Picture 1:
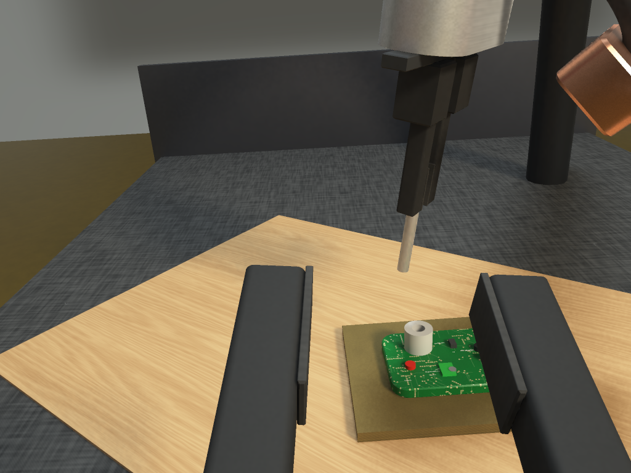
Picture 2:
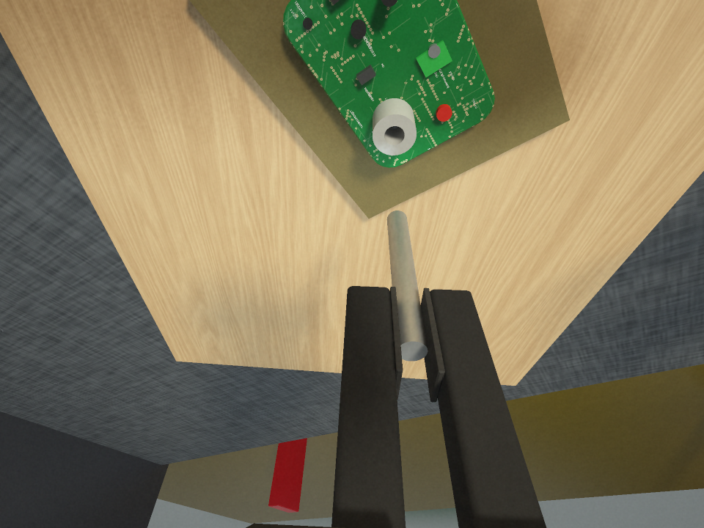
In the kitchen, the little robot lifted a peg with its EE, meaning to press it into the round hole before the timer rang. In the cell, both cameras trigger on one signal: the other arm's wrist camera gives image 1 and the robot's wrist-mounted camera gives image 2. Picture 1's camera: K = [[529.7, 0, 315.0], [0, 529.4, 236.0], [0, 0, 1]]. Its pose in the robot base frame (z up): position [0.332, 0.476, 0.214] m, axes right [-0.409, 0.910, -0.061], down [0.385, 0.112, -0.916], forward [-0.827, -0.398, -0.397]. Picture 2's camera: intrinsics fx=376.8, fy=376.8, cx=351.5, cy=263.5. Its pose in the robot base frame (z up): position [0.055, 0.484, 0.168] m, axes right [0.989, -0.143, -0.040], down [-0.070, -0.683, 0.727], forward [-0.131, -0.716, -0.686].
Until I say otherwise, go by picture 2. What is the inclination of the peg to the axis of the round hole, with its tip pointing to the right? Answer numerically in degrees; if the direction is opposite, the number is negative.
-1.5
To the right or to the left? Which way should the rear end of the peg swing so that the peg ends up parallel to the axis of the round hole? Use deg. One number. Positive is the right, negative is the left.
-1.5
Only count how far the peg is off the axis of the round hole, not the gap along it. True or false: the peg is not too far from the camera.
False
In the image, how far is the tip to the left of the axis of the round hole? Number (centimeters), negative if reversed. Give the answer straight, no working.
0.1
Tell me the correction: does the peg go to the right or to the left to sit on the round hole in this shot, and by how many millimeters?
To the right, 1 millimeter
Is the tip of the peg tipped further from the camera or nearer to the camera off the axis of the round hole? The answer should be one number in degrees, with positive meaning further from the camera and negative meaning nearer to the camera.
8.9
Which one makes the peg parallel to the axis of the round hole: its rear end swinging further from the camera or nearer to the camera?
Further
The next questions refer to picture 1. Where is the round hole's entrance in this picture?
(418, 328)
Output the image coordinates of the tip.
(402, 269)
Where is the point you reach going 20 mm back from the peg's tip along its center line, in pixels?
(407, 240)
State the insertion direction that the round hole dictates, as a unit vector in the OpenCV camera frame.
[0.06, 0.92, 0.40]
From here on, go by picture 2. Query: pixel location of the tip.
(396, 219)
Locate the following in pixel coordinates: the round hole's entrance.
(394, 135)
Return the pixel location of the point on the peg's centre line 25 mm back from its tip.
(402, 262)
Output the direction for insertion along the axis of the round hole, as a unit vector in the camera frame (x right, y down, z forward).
[0.04, -0.73, 0.69]
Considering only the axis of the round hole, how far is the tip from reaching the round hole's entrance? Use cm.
3.9 cm
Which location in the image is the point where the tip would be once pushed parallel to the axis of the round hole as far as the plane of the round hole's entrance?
(393, 159)
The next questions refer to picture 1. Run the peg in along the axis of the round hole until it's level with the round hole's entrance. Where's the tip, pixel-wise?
(402, 324)
